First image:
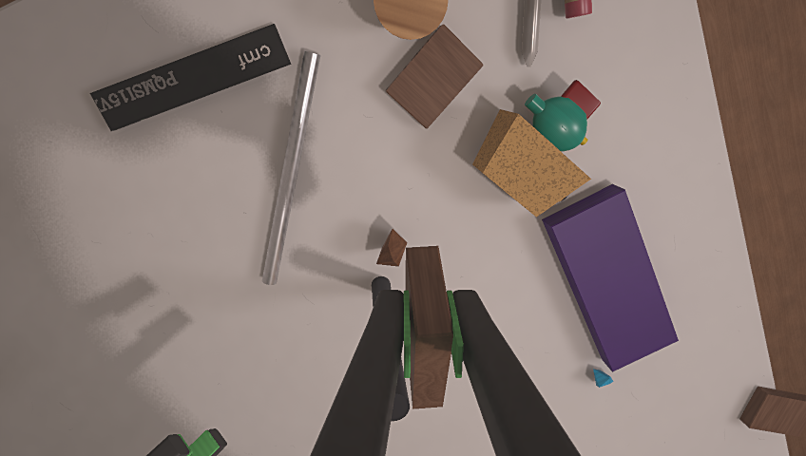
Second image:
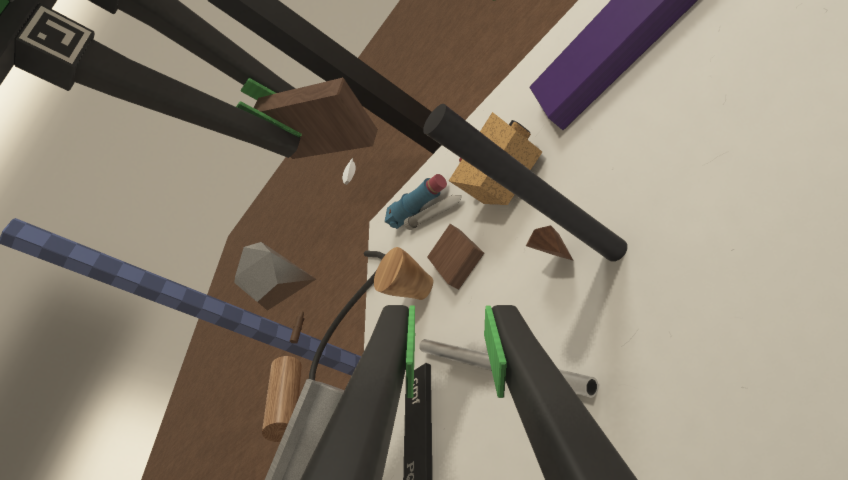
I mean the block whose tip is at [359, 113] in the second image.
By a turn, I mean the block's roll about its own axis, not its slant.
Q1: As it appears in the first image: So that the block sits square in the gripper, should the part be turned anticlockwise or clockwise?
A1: clockwise
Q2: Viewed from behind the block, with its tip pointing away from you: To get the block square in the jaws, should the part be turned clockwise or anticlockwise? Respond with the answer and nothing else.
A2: clockwise
